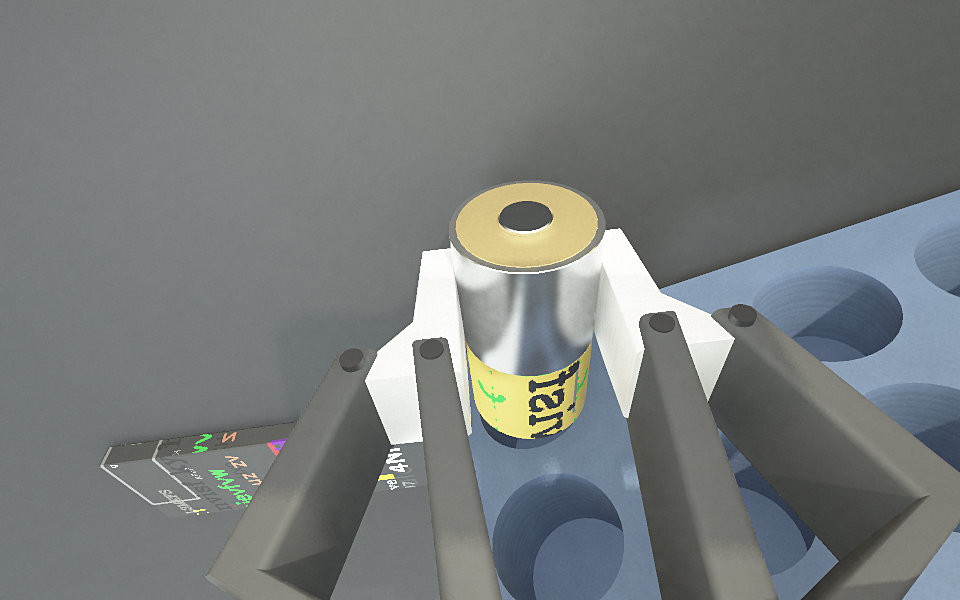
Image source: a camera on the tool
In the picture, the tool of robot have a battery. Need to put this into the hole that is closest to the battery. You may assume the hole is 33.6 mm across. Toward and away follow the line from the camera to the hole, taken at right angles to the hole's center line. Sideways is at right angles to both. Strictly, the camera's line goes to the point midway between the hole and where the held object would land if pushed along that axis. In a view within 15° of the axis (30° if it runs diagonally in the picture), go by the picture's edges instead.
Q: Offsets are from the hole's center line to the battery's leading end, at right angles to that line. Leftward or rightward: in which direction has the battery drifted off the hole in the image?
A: Rightward
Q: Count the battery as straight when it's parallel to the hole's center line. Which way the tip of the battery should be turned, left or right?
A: It should be turned to the right.
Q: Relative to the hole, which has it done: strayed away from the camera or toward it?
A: toward
